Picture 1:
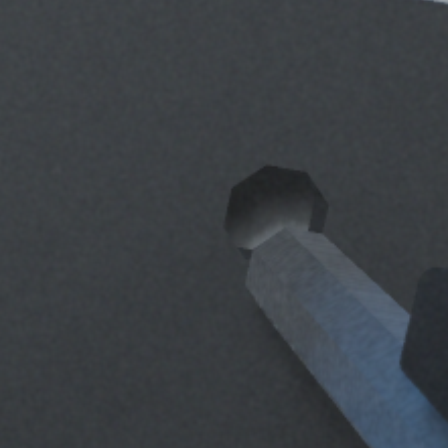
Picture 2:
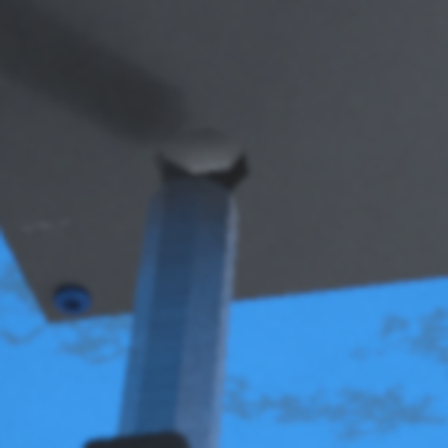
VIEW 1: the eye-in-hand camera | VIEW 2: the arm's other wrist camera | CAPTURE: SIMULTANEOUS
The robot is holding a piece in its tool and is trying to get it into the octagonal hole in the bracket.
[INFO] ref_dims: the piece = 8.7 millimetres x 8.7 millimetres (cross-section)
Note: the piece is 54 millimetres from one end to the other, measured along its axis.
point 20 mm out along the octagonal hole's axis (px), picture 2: [195, 304]
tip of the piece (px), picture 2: [193, 209]
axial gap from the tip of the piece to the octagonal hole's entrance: 9.7 mm
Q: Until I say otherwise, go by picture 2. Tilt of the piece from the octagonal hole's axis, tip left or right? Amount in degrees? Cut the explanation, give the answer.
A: right, 2.5°
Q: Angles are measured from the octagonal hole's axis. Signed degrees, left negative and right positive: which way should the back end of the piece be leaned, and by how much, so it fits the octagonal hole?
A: +2.5°
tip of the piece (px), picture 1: [293, 274]
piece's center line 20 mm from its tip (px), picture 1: [368, 355]
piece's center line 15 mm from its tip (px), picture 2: [181, 321]
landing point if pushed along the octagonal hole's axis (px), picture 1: [268, 245]
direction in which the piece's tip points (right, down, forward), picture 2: [0.10, -0.86, 0.51]
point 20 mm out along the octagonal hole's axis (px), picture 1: [333, 276]
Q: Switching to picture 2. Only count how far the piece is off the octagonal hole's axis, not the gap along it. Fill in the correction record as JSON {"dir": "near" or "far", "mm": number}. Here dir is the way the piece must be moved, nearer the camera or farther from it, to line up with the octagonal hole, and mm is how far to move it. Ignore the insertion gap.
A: {"dir": "far", "mm": 3.1}
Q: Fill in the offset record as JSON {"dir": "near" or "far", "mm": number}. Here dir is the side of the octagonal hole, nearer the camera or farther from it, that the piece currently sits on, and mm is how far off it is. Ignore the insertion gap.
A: {"dir": "near", "mm": 3.1}
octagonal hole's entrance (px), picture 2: [201, 165]
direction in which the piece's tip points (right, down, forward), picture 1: [-0.03, -0.16, 0.99]
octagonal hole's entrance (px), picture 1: [276, 215]
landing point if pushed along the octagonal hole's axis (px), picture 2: [196, 144]
